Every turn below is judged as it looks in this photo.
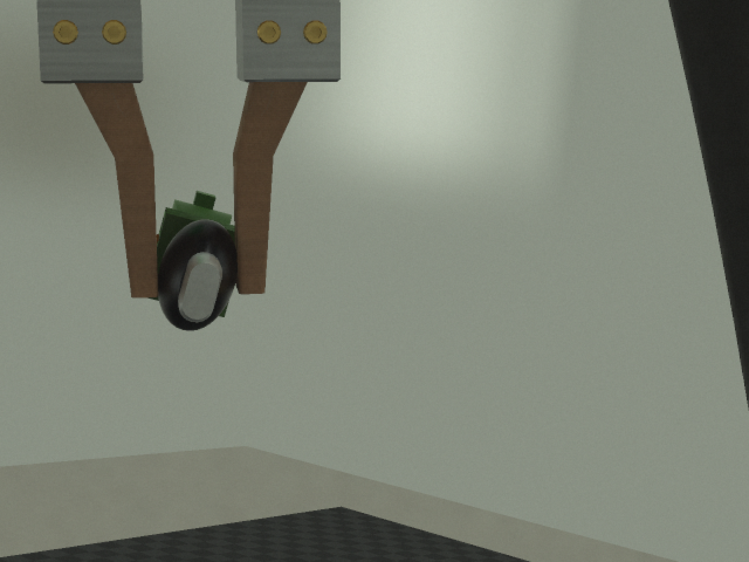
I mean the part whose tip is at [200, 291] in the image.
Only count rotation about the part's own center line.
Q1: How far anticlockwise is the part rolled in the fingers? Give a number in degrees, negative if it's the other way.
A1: -17
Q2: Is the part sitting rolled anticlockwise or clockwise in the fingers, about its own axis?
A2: Clockwise
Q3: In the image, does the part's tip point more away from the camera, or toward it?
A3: Toward
